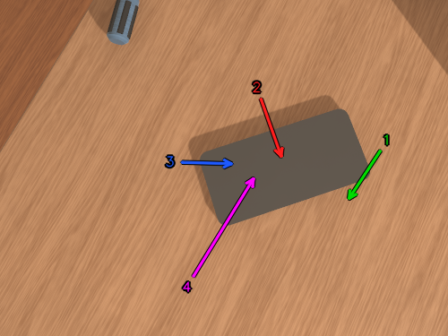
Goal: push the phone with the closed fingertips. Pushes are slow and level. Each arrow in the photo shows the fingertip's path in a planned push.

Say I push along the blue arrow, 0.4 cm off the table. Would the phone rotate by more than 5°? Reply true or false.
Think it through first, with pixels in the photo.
The push goes from [182, 162] to [231, 163].
In the photo, it goes mostly right.
The center of mass is at [284, 166].
The push's line passes through the center of mass.
Pushing right, through the center of mass, slides it with almost no turn.
Answer: false
